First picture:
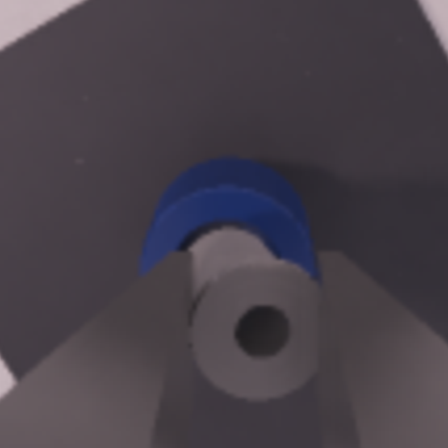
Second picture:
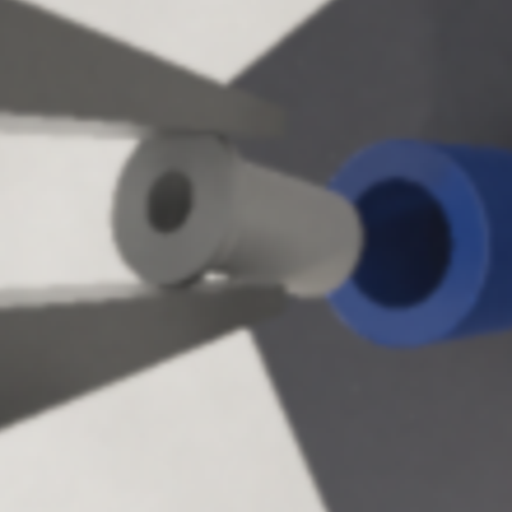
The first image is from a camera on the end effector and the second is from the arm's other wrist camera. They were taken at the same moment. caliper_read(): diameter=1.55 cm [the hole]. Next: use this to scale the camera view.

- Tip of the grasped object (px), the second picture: (315, 242)
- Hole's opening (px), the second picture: (395, 243)
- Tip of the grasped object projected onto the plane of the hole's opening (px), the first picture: (229, 251)
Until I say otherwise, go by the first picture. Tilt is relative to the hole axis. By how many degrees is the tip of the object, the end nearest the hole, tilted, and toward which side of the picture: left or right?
11° to the left
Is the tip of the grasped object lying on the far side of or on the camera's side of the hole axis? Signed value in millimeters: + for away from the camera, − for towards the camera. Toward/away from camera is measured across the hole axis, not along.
-3.2
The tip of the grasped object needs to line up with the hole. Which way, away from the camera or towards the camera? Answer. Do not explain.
Away
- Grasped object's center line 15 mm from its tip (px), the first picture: (248, 308)
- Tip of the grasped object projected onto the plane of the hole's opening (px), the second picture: (372, 240)
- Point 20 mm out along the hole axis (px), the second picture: (290, 248)
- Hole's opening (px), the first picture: (227, 273)
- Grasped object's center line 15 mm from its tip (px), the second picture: (228, 218)
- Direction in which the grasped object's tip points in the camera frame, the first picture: [-0.18, -0.24, 0.95]
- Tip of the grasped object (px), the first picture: (227, 273)
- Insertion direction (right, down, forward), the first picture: [0.00, -0.24, 0.97]
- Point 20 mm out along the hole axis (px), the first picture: (223, 318)
